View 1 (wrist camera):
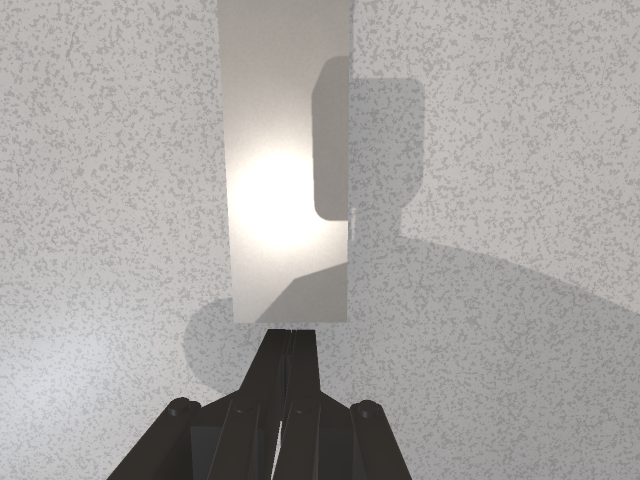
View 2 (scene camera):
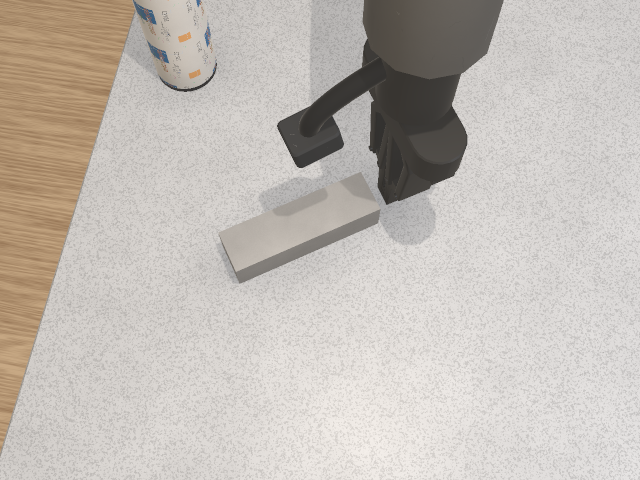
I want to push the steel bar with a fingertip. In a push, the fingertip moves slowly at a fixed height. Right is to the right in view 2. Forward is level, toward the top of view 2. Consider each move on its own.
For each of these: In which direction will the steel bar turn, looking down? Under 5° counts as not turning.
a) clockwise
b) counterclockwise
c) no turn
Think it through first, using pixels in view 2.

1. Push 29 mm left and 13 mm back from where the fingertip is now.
Center of mass: (300, 227)
Path: (394, 190) to (360, 204)
The line of the push goes through the center of mass.
That leaves almost no lever to turn it.
Answer: c

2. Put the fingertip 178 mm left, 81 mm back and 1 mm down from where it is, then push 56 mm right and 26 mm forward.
Center of mass: (300, 227)
Path: (171, 285) to (243, 254)
The line of the push goes through the center of mass.
That leaves almost no lever to turn it.
Answer: c
